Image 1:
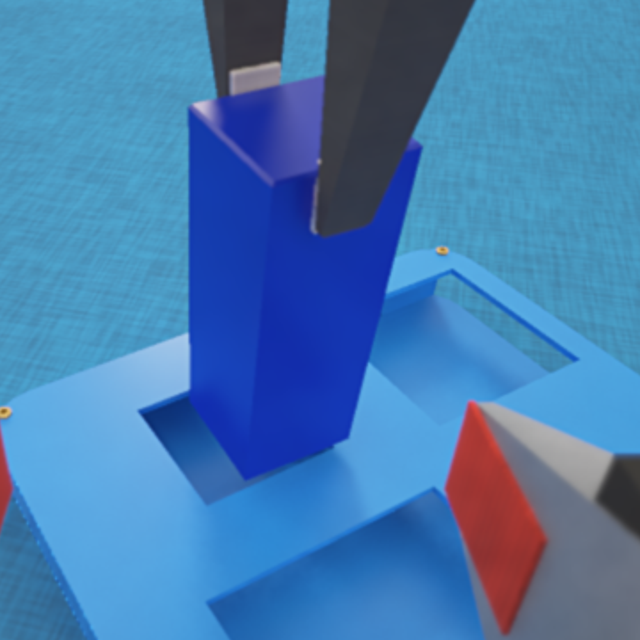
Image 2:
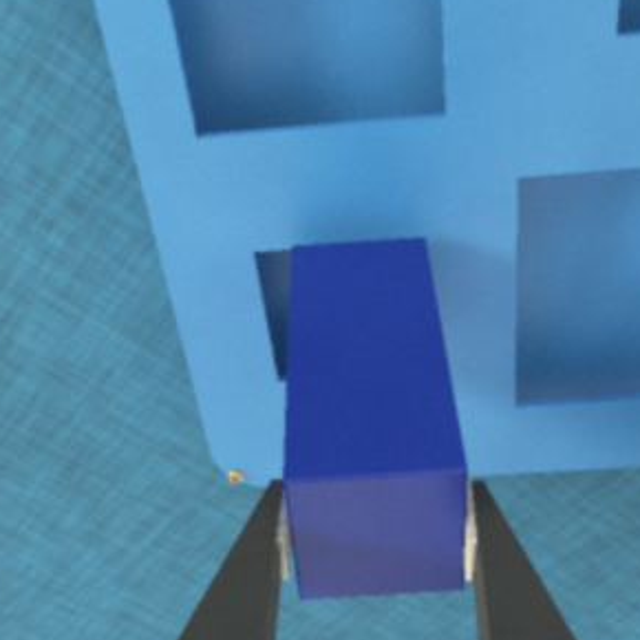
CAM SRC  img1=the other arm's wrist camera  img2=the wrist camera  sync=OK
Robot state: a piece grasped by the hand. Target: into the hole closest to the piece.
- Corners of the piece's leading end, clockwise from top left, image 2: (294,246), (422,238), (423,343), (305,350)
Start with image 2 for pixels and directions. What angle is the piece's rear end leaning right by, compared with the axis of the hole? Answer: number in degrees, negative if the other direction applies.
3
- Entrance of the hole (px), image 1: (233,428)
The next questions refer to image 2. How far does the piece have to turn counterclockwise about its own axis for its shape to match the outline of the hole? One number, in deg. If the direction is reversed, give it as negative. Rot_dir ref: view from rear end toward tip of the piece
2
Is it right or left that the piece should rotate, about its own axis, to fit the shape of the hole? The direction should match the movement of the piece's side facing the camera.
Left
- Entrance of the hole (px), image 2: (343,314)
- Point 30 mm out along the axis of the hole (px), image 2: (339,392)
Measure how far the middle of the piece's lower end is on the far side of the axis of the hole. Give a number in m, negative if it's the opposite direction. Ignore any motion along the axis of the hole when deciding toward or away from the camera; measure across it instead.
-0.0076
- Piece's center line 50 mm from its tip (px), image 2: (371,437)
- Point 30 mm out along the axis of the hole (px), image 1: (235,336)
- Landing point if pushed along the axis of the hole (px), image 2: (361,288)
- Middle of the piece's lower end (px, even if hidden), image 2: (361,297)
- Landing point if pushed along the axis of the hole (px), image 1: (266,430)
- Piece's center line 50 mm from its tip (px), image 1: (287,253)
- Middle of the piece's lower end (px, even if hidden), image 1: (267,420)
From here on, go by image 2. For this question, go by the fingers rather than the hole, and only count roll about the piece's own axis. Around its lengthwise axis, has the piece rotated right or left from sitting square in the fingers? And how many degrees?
Left, 2°
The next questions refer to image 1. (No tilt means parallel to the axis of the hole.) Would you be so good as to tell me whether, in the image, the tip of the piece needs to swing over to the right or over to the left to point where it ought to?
It needs to swing 2° over to the right.
